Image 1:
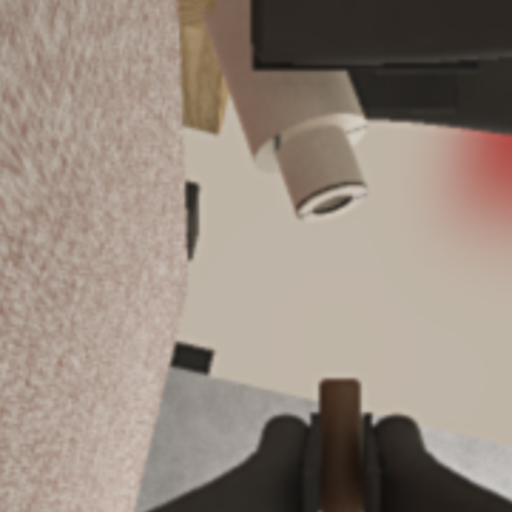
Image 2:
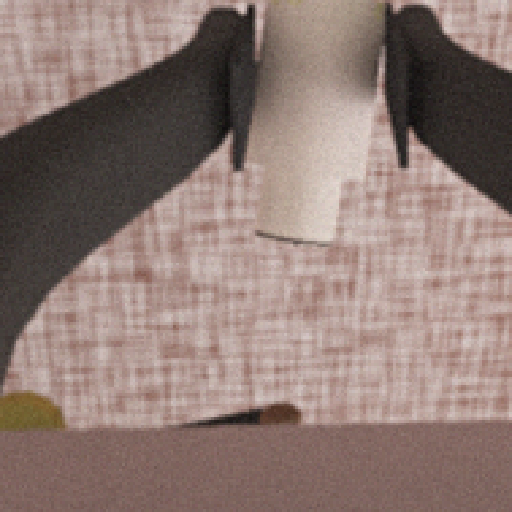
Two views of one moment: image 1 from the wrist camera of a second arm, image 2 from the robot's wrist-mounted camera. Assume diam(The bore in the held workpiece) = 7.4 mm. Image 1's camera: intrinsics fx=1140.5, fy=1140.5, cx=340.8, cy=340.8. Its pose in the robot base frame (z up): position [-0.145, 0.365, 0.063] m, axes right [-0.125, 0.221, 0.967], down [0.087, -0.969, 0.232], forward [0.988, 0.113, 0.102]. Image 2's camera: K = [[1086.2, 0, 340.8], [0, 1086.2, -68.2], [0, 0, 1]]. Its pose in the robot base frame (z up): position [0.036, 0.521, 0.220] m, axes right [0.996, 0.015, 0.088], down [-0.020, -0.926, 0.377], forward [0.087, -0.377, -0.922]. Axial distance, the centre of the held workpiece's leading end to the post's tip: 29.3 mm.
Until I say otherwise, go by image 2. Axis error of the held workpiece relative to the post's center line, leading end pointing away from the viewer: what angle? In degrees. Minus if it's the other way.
-18
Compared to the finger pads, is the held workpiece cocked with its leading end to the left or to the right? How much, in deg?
9° left
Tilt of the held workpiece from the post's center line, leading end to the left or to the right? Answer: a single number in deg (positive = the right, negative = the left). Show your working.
Leading end at (293, 240)
30 mm back along its center line: (320, 55)
If it were straight, that would be at (290, 60)
The difference has a component of 31.0 px to the right
At about 6.19 px/mm, that's 31.0 / 6.19 = 5.0 mm
Its back end leans asin(5.0 / 30) = 10° that way, so its leading end points to the left
Answer: -10
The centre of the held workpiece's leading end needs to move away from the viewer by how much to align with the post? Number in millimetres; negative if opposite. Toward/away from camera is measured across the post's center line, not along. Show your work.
Image 2: leading end at (293, 240), post at (281, 411)
Image 1: leading end at (332, 204), post at (339, 378)
Let g be the gap along the axis, d the offset away from image 2's camera, and s the offset to the right in image 2
s ≈ 2.5 mm
In image 2 it looks 25.1 mm out along the axis: 0.85 g + 0.53 d = 25.1
In image 1 it looks -0.8 mm across the axis (right is positive): -1.0 d - 0.09 s = -0.8
Solving: g = 29.2 mm, d = 0.6 mm
Answer: -0.6
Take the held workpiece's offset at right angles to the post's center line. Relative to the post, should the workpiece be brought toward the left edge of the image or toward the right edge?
It should be brought toward the left edge.
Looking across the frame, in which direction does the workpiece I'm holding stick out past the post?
To the right.
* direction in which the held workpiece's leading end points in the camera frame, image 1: [0.33, 0.92, -0.22]
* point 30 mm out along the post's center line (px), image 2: (277, 238)
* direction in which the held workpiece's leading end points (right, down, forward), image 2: [-0.14, 0.98, -0.17]
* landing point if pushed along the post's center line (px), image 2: (295, 408)
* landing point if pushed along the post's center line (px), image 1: (335, 379)
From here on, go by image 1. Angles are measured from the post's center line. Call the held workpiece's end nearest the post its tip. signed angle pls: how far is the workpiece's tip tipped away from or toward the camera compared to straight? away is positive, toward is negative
-8°
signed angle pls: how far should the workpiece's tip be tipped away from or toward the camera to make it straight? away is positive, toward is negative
+8°
